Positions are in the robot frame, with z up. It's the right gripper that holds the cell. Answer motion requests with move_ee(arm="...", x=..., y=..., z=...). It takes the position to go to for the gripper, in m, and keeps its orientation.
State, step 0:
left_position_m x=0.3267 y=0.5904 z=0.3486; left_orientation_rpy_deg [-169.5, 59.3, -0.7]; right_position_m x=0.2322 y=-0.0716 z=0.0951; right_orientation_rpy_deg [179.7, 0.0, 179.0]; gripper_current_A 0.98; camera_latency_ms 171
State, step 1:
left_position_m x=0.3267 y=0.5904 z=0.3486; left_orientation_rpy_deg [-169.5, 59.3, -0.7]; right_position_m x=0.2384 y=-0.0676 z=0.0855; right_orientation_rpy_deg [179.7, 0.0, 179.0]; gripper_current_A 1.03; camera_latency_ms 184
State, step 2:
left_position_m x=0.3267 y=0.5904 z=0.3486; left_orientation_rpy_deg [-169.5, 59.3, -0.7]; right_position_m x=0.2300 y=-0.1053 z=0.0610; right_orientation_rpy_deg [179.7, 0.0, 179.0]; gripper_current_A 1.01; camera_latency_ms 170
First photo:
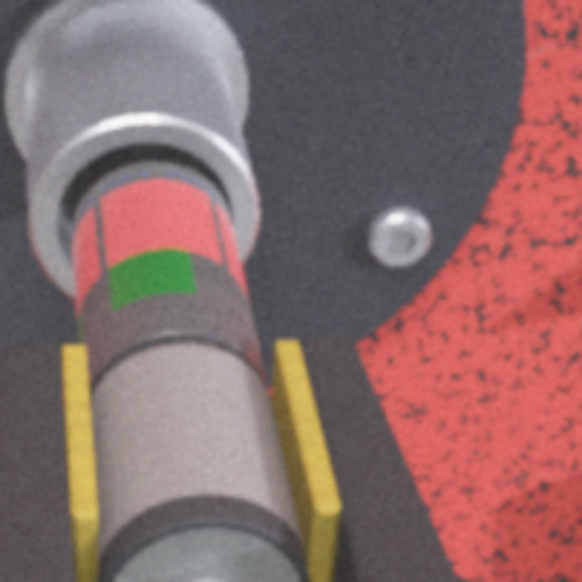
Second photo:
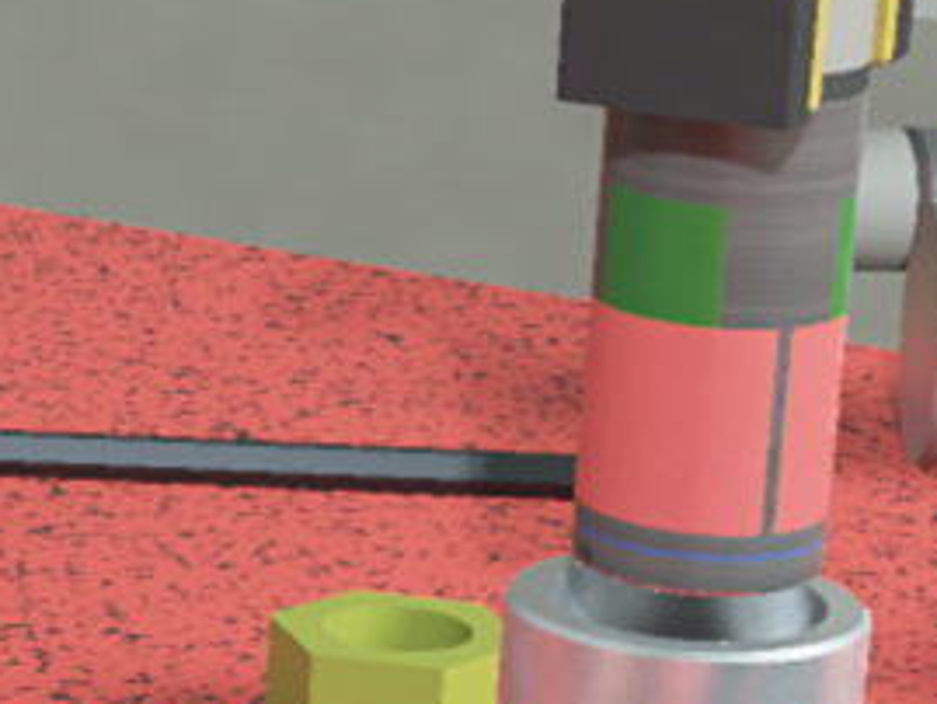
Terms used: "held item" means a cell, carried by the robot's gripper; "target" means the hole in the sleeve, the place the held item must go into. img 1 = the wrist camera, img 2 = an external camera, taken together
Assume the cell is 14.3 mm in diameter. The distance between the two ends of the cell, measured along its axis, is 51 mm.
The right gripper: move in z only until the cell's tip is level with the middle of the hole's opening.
move_ee(arm="right", x=0.2300, y=-0.1053, z=0.0587)
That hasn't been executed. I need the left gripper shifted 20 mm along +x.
move_ee(arm="left", x=0.3467, y=0.5904, z=0.3486)
